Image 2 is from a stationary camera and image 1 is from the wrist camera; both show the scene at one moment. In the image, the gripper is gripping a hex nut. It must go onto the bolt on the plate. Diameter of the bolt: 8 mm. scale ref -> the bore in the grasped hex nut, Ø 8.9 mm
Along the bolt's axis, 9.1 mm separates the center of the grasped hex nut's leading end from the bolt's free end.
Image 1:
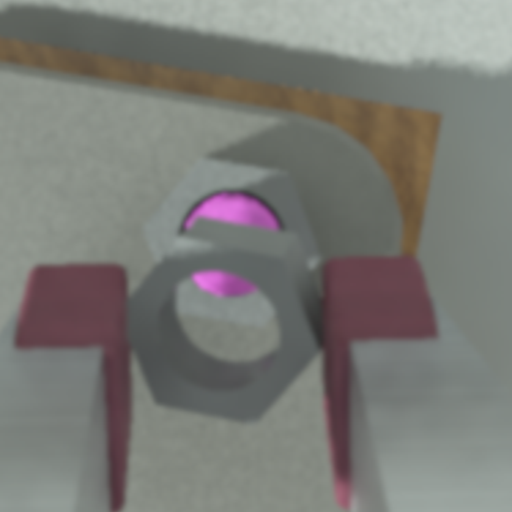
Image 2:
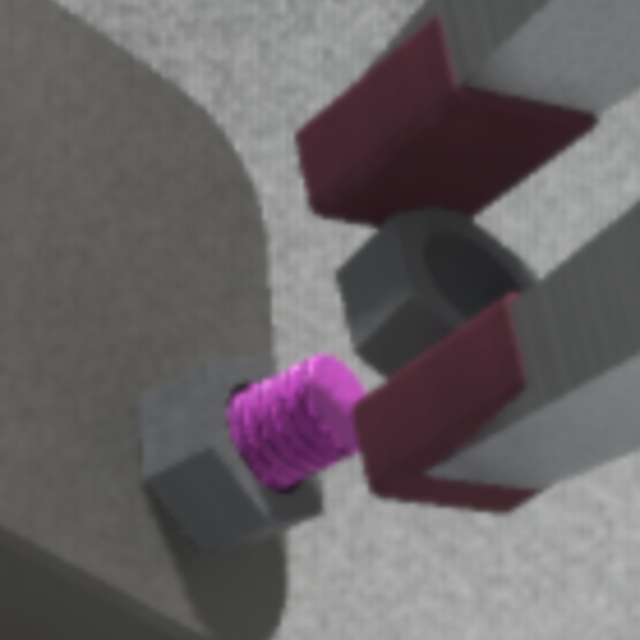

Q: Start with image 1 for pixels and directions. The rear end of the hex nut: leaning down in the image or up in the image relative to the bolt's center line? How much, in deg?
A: Down, 12 deg
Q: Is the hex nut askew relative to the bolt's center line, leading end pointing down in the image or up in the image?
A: Up
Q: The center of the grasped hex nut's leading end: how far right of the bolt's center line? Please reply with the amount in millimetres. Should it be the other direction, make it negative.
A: 0.1
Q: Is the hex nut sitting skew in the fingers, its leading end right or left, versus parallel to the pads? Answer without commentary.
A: Right
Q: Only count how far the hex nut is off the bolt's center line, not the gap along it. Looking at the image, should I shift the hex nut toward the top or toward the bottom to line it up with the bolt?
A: Shift it toward the top of the image.
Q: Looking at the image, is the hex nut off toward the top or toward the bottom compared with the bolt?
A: It's off toward the bottom of the image.
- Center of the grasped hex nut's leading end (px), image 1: (234, 304)
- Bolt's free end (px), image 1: (232, 247)
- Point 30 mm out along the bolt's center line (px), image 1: (235, 271)
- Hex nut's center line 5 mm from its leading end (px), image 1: (222, 324)
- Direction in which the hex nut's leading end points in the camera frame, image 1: [0.19, -0.29, 0.94]
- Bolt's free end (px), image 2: (342, 401)
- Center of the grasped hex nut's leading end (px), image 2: (414, 340)
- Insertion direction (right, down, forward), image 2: [-0.72, 0.40, 0.56]
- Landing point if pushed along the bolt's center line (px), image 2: (311, 389)
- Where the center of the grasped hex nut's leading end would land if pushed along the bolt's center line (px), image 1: (234, 295)
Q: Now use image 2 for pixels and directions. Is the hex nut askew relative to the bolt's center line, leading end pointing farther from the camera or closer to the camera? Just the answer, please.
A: Farther
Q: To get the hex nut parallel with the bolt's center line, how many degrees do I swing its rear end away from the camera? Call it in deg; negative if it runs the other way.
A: 6
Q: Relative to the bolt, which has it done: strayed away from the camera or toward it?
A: toward
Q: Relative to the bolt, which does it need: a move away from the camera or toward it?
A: away
